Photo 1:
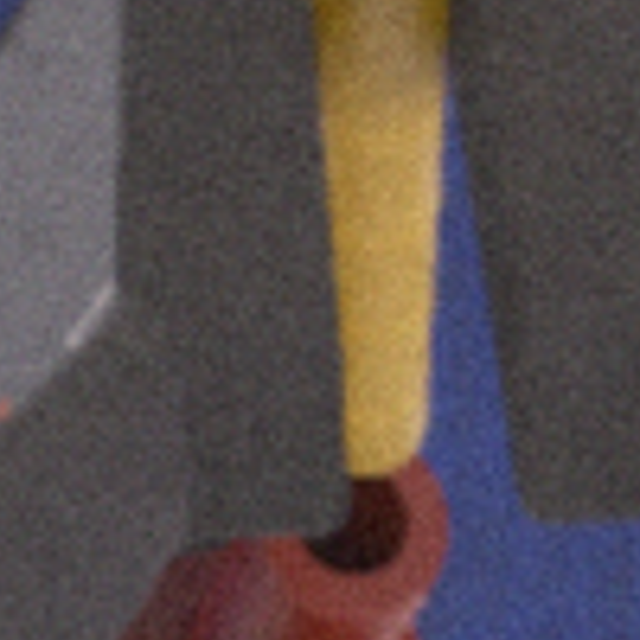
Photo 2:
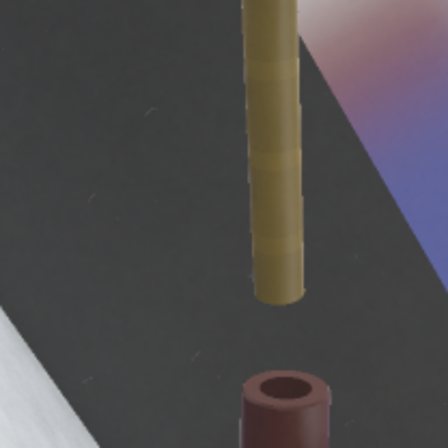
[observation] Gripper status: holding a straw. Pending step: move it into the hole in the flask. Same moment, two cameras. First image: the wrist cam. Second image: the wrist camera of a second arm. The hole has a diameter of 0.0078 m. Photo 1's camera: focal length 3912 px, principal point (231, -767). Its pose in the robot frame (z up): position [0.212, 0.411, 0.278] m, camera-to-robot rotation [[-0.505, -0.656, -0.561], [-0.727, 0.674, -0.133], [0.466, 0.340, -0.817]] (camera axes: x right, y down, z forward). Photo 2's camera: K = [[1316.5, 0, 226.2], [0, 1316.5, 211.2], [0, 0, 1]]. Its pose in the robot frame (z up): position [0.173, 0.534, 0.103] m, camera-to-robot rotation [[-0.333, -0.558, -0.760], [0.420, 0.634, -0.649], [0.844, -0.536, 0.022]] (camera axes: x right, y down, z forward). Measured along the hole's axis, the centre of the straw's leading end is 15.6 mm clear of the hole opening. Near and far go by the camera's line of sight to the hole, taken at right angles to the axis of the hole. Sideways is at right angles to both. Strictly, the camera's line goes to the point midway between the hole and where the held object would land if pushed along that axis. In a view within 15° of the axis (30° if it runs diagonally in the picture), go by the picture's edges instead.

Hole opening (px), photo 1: (351, 517)
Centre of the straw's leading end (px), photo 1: (367, 417)
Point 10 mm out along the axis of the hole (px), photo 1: (378, 464)
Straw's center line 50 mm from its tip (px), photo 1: (376, 61)
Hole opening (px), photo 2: (285, 387)
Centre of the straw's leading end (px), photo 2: (279, 292)
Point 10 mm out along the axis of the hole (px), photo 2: (287, 324)
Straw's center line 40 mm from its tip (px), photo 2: (270, 23)
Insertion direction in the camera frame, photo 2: [-0.01, 0.95, 0.30]
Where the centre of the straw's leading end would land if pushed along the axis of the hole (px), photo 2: (277, 391)
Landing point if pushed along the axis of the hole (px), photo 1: (326, 502)
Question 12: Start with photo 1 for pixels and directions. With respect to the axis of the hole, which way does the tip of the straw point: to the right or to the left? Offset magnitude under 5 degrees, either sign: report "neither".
Right
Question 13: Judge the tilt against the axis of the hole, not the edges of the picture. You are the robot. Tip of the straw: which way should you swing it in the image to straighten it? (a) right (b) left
b
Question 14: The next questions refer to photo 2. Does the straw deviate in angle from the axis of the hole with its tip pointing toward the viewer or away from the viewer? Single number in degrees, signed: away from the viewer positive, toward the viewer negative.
9
